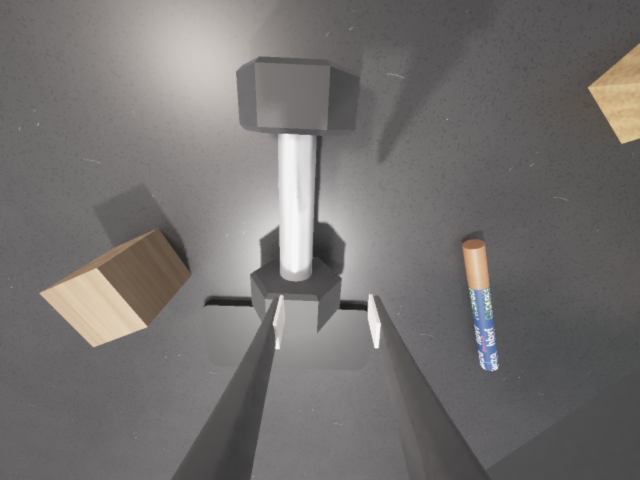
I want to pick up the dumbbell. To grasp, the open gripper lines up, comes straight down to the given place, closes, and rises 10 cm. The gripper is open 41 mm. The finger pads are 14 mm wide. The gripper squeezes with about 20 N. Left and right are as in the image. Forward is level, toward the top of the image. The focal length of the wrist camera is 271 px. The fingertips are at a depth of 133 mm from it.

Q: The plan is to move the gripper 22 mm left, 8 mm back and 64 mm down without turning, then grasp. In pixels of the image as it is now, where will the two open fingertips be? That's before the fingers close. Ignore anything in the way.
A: [266, 260] and [323, 259]

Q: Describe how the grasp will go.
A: It slips out of the fingers as they lift.

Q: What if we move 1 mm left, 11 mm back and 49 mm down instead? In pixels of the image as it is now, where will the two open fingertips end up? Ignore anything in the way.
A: [293, 273] and [354, 272]

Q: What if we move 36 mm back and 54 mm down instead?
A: [296, 299] and [353, 298]
